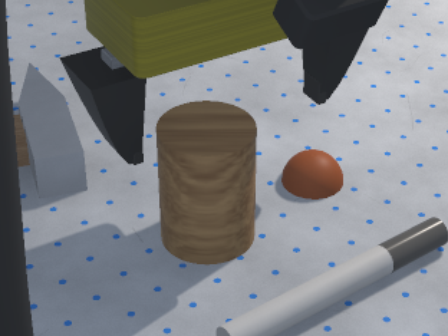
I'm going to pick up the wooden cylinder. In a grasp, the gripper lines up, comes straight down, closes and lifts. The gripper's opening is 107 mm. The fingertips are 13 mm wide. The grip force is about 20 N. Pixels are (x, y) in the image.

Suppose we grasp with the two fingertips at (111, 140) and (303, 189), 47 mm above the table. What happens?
It's held firmly, and lifts cleanly.
